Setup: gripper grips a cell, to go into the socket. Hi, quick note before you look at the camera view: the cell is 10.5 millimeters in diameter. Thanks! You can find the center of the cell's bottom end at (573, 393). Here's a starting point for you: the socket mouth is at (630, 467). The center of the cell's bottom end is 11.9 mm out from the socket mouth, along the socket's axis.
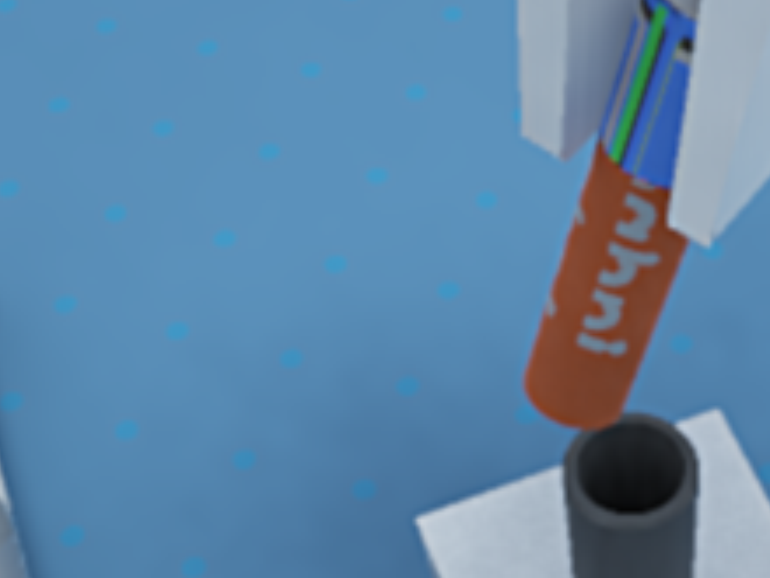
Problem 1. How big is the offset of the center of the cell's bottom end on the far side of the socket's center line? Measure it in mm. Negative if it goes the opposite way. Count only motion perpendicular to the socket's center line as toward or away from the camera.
+1.5

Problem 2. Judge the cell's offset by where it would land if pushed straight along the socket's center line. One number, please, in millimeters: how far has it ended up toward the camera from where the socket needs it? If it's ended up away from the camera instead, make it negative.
-1.5 mm

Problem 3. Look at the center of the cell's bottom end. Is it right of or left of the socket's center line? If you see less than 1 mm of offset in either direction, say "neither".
left

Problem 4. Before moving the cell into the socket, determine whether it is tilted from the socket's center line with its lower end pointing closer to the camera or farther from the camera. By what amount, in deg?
10° closer

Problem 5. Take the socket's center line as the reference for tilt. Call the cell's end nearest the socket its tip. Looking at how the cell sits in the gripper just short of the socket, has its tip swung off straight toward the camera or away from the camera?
Its tip has swung 10° toward the camera.

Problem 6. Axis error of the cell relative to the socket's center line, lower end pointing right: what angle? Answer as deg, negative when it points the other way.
-17

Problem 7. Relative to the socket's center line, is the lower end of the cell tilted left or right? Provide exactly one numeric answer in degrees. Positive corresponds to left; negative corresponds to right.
+17
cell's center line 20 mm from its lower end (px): (628, 236)
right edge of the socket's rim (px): (685, 465)
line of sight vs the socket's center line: 32°
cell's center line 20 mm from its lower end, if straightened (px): (562, 260)
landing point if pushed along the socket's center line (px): (578, 458)
